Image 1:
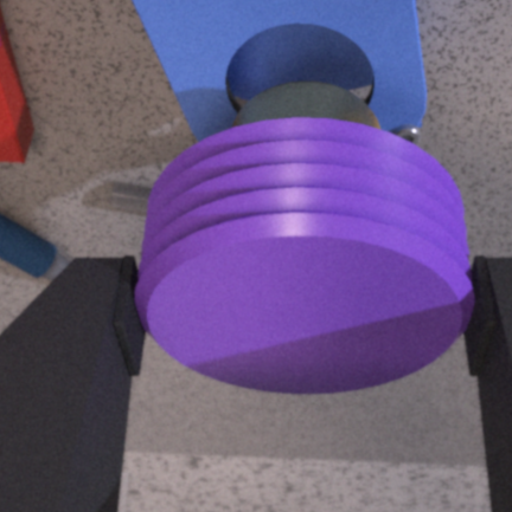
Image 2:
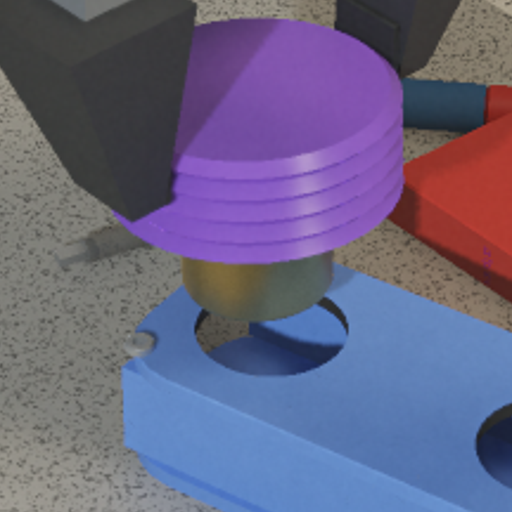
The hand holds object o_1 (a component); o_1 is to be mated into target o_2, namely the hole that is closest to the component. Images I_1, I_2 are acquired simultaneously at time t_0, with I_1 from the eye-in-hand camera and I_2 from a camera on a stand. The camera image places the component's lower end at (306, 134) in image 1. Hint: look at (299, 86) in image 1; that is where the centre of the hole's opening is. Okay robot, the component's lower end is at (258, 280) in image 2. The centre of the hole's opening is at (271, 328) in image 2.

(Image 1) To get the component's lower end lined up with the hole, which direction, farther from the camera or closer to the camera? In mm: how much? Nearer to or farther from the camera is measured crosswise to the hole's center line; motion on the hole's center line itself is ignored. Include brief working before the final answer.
Image 1: leading end at (306, 134), hole at (299, 86)
Image 2: leading end at (258, 280), hole at (271, 328)
Let g be the gap along the axis, d the offset away from image 1's camera, and s the offset to the right in image 1
s ≈ 1.3 mm
In image 1 it looks 9.3 mm out along the axis: 0.65 g + 0.76 d = 9.3
In image 2 it looks -2.7 mm across the axis (right is positive): -0.68 d - 0.73 s = -2.7
Solving: g = 11.3 mm, d = 2.6 mm
Answer: Closer, 2.6 mm
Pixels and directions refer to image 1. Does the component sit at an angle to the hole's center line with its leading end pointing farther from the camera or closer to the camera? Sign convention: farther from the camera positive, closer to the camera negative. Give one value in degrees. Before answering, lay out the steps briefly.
If it were straight, the component would be seen about 44° from end-on
It's seen about 47° from end-on
Its tail end leans 47 - 44 = 3° farther from the camera, so its leading end points closer to the camera
Answer: -3
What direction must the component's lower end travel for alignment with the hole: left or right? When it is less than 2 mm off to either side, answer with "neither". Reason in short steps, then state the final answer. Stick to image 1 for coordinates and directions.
Leading end at (306, 134), hole at (299, 86)
Gap along the axis ≈ 11.4 mm
Pushed straight in, it lands at (306, 95)
Its miss has a component of 6.5 px right
Scale that way ≈ 4.82 px/mm
Offset = 6.5 / 4.82 = 1.3 mm
Answer: neither
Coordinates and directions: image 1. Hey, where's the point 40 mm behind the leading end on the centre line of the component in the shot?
(304, 303)
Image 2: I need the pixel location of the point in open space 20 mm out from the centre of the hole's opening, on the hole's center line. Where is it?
(271, 248)
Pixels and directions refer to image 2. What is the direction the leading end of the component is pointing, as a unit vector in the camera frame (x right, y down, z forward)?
[0.05, 0.85, 0.53]
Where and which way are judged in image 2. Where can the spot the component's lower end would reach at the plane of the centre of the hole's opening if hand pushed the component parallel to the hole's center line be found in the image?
(258, 325)
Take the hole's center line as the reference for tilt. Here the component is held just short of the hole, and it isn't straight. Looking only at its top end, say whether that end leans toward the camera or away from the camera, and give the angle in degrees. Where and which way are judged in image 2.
Away from the camera, 2°
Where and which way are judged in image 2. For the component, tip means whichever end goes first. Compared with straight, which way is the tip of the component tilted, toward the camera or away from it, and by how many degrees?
Toward the camera, 2°
